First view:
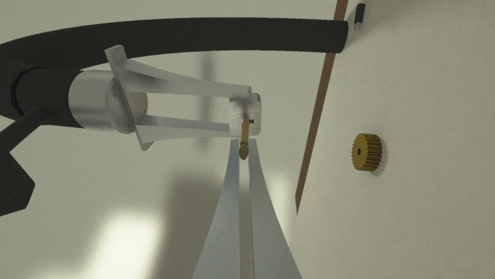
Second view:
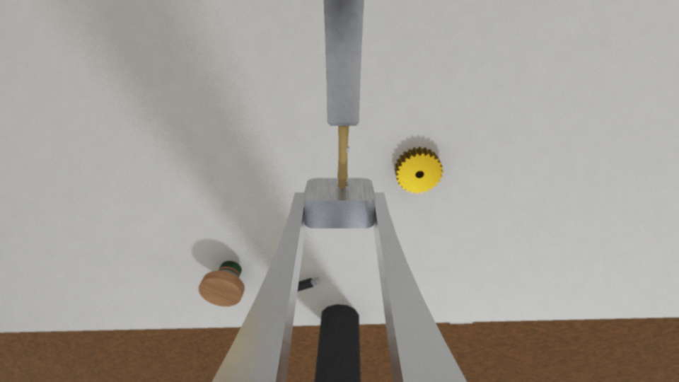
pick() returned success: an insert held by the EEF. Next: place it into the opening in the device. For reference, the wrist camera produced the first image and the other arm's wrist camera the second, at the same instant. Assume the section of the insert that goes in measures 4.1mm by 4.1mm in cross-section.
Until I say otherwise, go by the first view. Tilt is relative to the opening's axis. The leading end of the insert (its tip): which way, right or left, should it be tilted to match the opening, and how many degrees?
Left, 3°
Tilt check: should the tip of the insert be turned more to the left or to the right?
left
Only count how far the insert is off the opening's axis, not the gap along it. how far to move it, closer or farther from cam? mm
farther, 1 mm
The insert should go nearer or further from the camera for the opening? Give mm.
Further, 1 mm.
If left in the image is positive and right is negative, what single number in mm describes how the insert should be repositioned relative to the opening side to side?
-5 mm
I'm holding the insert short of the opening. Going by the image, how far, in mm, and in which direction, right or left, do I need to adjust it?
5 mm, right
